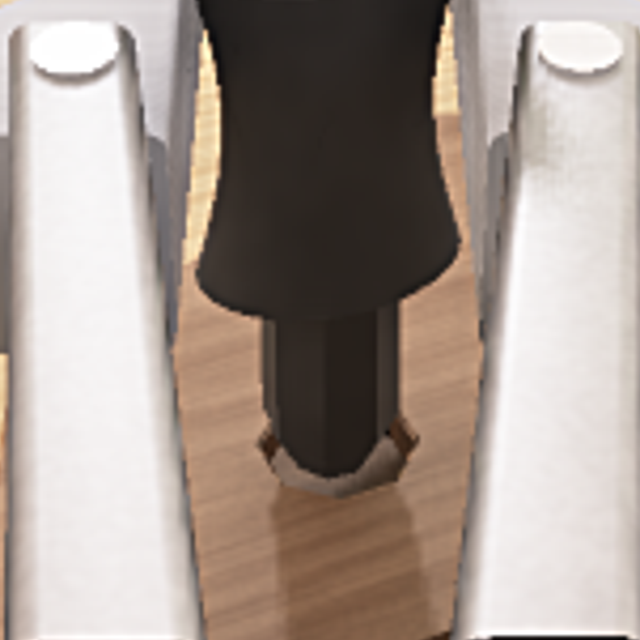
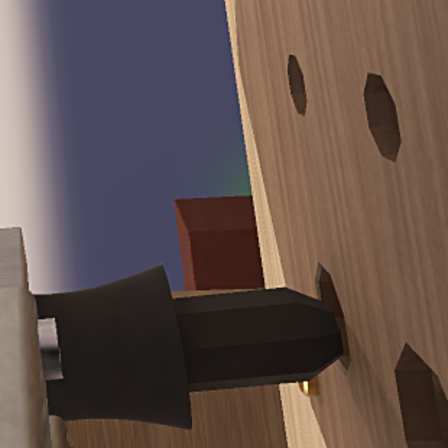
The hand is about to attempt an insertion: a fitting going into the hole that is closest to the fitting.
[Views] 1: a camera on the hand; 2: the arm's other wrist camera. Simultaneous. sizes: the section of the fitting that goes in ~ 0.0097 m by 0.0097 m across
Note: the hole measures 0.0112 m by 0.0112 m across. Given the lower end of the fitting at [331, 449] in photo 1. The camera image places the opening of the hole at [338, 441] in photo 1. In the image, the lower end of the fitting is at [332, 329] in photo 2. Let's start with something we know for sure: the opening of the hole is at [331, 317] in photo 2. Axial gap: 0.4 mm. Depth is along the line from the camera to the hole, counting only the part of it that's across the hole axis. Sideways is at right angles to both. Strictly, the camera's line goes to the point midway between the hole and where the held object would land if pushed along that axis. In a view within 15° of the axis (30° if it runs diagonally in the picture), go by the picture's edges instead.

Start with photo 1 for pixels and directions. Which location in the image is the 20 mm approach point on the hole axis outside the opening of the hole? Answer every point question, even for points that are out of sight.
[338, 228]

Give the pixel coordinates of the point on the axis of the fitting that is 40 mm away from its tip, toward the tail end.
[327, 21]

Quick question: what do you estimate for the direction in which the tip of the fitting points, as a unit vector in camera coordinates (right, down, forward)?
[-0.01, 0.85, 0.52]

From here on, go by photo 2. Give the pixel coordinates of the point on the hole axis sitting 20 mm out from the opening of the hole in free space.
[170, 321]

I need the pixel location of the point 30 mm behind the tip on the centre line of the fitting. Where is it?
[93, 352]

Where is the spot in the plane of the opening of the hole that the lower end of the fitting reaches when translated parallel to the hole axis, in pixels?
[335, 329]

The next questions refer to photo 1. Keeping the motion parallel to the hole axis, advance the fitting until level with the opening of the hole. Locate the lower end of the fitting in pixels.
[331, 453]

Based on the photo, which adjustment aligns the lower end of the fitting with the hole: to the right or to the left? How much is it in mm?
Right, 0.6 mm

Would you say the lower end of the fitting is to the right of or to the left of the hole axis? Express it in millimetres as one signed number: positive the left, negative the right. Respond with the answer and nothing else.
0.6

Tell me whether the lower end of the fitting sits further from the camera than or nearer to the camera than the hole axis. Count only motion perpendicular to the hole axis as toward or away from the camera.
Nearer

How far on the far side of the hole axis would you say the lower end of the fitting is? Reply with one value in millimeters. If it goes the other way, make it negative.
-1.4

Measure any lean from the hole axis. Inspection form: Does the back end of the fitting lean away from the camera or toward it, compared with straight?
The back end leans 5° toward the camera.

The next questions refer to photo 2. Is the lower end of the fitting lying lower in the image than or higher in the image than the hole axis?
Lower

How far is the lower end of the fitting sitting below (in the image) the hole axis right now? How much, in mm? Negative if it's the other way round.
1.4
